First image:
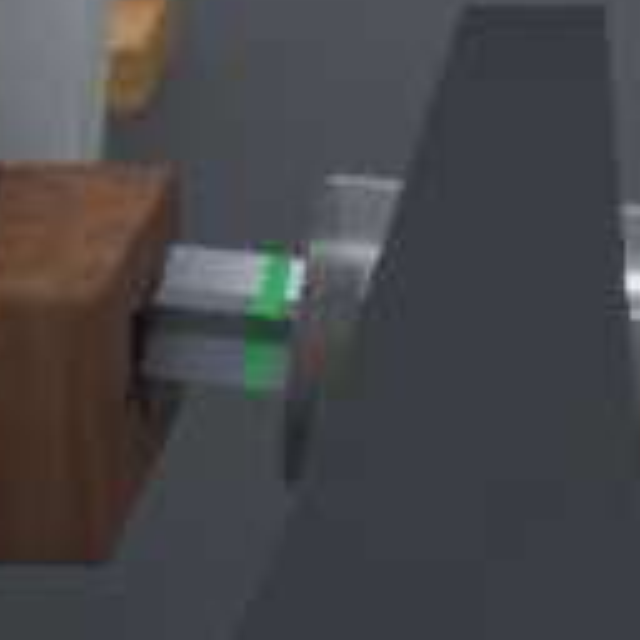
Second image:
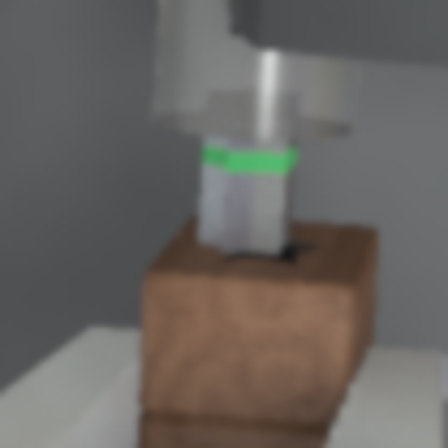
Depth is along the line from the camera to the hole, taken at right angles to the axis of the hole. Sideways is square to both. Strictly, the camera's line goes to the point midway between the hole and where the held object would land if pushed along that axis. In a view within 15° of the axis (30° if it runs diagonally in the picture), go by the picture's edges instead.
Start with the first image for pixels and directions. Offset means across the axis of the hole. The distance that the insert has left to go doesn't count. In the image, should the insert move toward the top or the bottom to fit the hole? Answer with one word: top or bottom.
bottom
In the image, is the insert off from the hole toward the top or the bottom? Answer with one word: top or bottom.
top
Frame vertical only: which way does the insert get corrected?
Toward the bottom
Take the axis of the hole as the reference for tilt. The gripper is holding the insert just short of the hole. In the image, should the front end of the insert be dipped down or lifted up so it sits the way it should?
down
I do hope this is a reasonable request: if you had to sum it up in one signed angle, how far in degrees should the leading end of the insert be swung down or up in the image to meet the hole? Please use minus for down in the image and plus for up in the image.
-5.5°
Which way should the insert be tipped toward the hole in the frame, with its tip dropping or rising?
dropping
